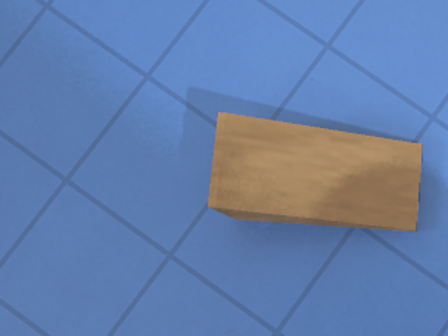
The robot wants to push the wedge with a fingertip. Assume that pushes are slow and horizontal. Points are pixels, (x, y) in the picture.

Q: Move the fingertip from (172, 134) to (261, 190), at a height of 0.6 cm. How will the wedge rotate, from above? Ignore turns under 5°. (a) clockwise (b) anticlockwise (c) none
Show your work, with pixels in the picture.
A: In the picture, it goes mostly right.
The center of mass is at (301, 176).
The push's line passes below the center of mass.
Pushing right, below the center of mass, turns it counterclockwise.
Answer: b
